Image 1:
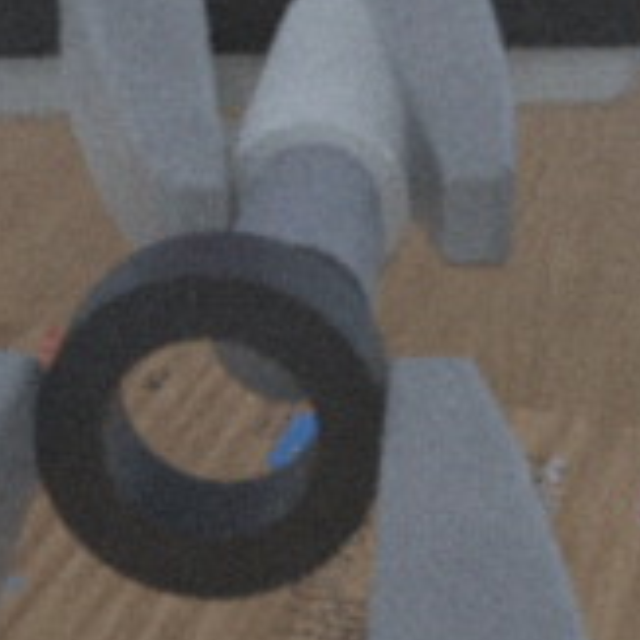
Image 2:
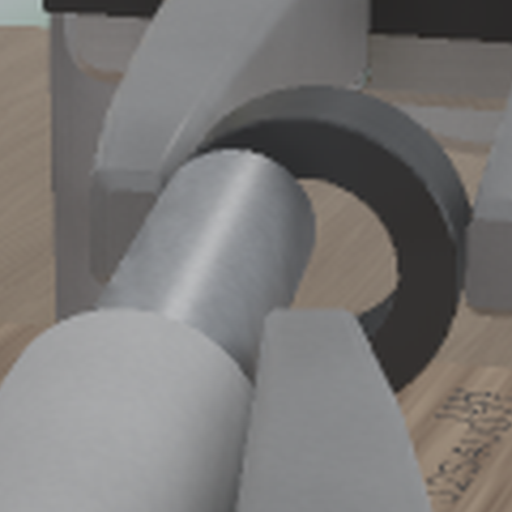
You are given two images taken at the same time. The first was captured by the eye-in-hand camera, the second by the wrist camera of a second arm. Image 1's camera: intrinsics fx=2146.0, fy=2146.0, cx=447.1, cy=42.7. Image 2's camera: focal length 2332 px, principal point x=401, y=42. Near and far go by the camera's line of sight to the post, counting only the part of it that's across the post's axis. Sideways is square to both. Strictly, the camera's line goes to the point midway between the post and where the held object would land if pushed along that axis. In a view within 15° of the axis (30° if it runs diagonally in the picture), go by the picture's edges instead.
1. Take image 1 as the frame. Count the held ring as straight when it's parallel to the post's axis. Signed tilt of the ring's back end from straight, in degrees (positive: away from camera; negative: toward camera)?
+4°

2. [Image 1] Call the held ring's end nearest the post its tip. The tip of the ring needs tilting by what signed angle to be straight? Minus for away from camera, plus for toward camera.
-4°

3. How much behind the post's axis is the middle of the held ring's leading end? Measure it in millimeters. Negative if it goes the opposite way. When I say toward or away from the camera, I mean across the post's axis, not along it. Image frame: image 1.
+6.1

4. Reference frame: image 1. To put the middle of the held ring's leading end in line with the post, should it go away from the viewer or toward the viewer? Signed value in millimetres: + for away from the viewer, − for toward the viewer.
-6.1

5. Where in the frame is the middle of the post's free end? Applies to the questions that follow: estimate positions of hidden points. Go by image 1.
x=290, y=323

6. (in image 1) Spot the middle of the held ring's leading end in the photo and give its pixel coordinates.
x=224, y=387

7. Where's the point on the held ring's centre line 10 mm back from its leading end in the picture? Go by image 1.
x=211, y=437

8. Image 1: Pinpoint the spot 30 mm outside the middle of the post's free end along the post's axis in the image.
x=263, y=452

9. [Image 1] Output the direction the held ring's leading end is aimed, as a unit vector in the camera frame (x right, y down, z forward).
[0.01, -0.26, 0.97]

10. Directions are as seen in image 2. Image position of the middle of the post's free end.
x=237, y=224

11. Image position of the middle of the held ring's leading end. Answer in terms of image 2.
x=302, y=270

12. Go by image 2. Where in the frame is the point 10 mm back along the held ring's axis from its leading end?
x=321, y=233

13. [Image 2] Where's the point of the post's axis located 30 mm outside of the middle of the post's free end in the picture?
x=296, y=107

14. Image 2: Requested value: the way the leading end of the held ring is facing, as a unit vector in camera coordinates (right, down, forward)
[-0.15, 0.25, -0.96]

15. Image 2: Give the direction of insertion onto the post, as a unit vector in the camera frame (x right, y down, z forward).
[-0.13, 0.32, -0.94]

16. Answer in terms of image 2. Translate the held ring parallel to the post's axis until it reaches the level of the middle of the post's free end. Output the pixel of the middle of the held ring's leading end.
x=297, y=280

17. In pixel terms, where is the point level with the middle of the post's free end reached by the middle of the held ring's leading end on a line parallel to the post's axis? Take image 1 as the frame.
x=226, y=378

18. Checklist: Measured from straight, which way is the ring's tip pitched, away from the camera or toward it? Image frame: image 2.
The tip is pitched 4° toward the camera.

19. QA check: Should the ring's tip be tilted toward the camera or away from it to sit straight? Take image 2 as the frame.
The tip should be tilted 4° away from the camera.
